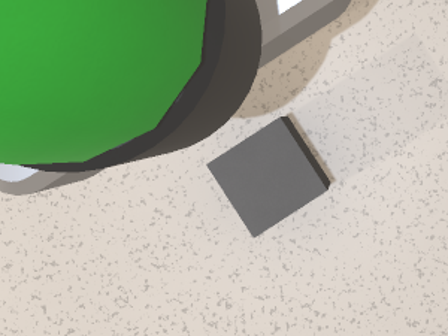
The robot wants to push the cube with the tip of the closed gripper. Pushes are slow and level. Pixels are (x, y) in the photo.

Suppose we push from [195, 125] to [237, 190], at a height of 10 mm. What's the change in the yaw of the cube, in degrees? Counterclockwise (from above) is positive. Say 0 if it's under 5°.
39

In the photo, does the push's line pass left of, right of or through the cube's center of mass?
Left of it

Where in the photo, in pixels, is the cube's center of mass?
[271, 174]

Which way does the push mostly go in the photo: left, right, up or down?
down
